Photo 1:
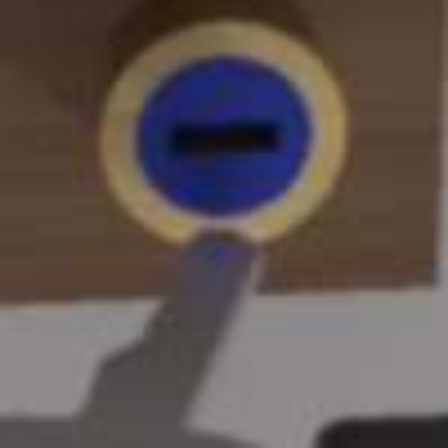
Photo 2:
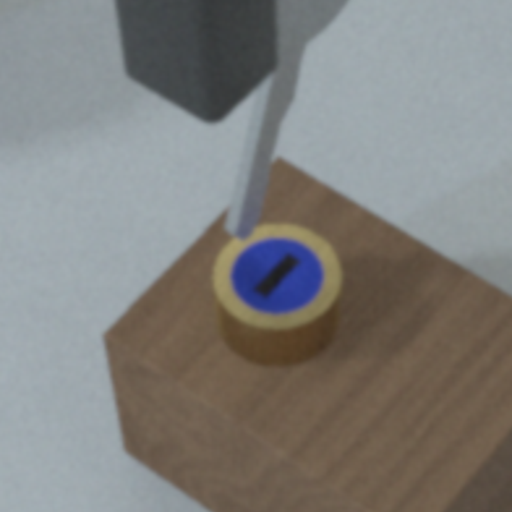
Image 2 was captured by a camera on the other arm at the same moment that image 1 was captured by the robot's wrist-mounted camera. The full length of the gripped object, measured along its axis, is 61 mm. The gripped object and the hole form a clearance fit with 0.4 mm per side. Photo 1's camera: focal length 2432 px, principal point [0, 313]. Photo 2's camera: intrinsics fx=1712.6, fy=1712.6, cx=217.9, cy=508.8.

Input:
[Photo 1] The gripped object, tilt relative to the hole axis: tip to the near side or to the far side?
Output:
far side
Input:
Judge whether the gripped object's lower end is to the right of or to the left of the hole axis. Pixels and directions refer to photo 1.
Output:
left
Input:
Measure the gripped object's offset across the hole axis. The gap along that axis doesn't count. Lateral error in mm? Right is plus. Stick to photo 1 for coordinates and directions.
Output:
-1.7 mm
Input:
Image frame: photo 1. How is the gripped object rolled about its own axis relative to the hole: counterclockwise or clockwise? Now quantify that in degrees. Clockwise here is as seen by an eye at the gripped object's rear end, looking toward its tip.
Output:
0 degrees
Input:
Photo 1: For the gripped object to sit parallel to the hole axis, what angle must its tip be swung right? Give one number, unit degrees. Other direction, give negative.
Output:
-15
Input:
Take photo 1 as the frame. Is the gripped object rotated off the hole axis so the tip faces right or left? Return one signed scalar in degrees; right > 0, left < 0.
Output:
15
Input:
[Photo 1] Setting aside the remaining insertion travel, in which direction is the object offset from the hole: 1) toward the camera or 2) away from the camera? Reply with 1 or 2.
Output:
2
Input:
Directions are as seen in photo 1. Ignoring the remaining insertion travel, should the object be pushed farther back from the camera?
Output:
No.
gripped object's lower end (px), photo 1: [219, 239]
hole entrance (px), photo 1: [223, 138]
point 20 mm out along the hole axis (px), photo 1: [246, 253]
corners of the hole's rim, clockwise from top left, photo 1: [167, 124], [279, 119], [278, 151], [167, 156]
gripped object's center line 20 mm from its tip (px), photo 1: [164, 350]
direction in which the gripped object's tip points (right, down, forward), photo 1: [0.27, -0.41, 0.87]
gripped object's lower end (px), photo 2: [242, 234]
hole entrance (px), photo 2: [277, 275]
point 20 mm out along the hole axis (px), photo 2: [274, 188]
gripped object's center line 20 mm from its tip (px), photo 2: [268, 127]
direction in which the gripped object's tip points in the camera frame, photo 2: [-0.16, 0.61, 0.78]
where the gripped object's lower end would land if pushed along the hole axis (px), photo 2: [243, 249]
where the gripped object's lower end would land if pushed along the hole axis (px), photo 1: [215, 219]
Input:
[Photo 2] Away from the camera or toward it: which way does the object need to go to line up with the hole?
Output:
toward
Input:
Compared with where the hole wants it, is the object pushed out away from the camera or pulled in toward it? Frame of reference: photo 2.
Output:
Pushed out
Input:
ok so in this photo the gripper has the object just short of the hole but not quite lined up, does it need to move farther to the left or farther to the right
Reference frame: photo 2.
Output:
farther to the right
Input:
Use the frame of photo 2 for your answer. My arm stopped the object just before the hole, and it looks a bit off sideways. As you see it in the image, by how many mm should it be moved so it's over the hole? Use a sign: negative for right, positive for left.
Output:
-4.8 mm
